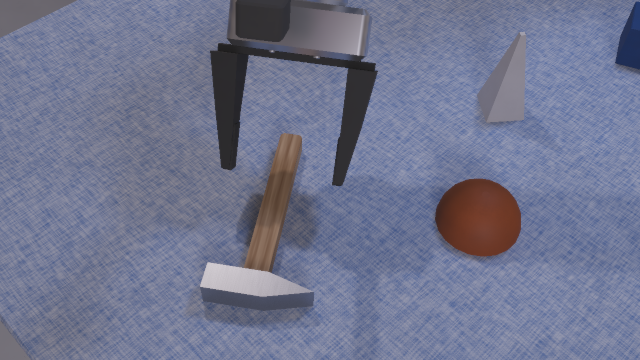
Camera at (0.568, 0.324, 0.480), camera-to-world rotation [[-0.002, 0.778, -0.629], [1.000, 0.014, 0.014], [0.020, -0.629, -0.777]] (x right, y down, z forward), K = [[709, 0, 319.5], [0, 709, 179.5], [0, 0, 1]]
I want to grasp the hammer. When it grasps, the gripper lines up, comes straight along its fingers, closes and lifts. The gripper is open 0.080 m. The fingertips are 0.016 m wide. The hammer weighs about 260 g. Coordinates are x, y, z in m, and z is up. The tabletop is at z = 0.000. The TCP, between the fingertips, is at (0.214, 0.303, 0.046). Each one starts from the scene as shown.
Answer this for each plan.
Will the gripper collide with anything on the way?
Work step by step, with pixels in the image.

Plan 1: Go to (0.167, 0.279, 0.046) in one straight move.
Path of the gripper's tip: (282, 176) to (256, 132)
Height above the table: 0.046 m to 0.046 m
Nothing is in the way.
Answer: No.

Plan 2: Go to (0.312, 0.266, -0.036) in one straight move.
Path of the gripper's tip: (282, 176) to (233, 336)
Height above the table: 0.046 m to -0.036 m
After 0.067 m, a finger hits the table at (210, 246).
Answer: Yes.

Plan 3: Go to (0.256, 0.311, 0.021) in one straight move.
Path of the gripper's tip: (282, 176) to (292, 238)
Height above the table: 0.046 m to 0.021 m
Nothing is in the way.
Answer: No.

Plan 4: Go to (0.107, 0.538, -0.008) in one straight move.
Path of the gripper's tip: (282, 176) to (536, 128)
Height above the table: 0.046 m to -0.008 m
After 0.142 m, a finger hits the plastic pyramid at (514, 52).
Answer: Yes.

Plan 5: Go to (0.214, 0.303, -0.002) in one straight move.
Path of the gripper's tip: (282, 176) to (283, 212)
Height above the table: 0.046 m to -0.002 m
After 0.042 m, a finger hits the table at (238, 198).
Answer: Yes.
